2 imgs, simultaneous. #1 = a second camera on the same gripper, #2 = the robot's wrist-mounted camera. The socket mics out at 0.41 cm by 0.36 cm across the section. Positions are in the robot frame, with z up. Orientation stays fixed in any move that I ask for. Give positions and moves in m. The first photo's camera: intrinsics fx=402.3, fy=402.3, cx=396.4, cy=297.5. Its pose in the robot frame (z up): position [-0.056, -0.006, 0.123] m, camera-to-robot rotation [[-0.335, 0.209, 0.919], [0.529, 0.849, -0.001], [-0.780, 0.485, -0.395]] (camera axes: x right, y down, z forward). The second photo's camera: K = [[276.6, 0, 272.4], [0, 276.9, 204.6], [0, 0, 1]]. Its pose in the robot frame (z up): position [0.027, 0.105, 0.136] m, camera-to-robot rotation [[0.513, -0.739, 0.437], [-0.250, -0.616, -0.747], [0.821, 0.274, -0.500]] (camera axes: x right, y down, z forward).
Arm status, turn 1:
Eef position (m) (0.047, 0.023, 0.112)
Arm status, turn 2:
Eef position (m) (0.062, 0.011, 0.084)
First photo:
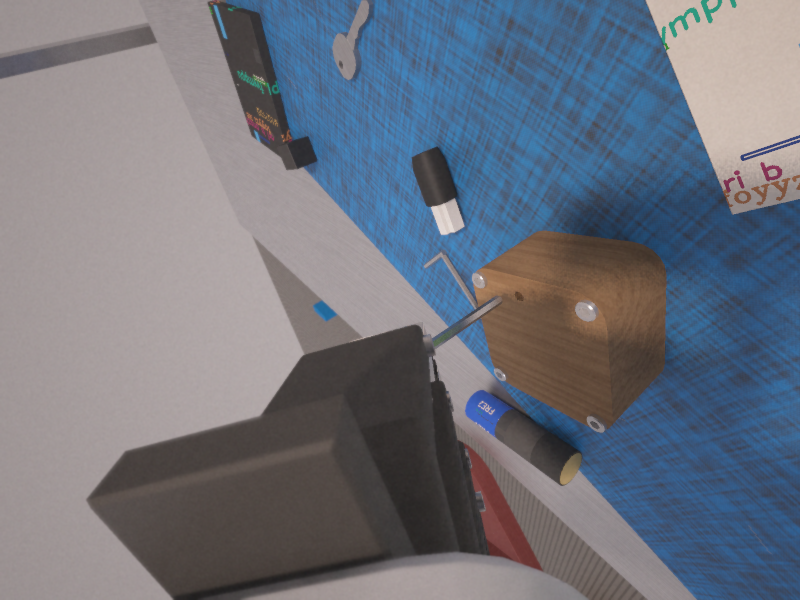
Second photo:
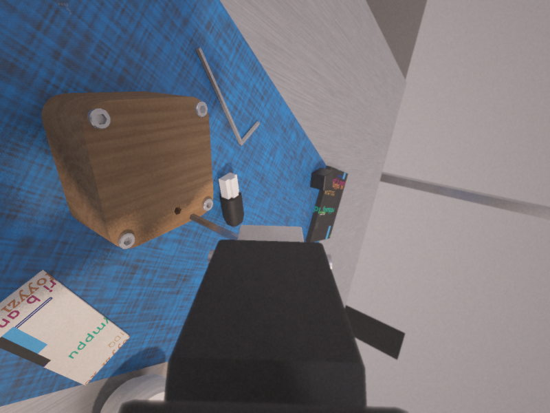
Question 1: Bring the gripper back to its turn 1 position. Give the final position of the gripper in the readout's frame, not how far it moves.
(0.047, 0.023, 0.112)

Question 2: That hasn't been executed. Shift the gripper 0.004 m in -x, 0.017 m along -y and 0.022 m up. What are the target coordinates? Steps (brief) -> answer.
Now at (0.062, 0.011, 0.084)
Move by (-0.004, -0.017, 0.022)
x: 0.062 - 0.004 = 0.058
y: 0.011 - 0.017 = -0.006
z: 0.084 + 0.022 = 0.106
Answer: (0.058, -0.006, 0.106)

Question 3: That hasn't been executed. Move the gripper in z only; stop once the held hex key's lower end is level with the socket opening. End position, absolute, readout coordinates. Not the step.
(0.062, 0.011, 0.077)
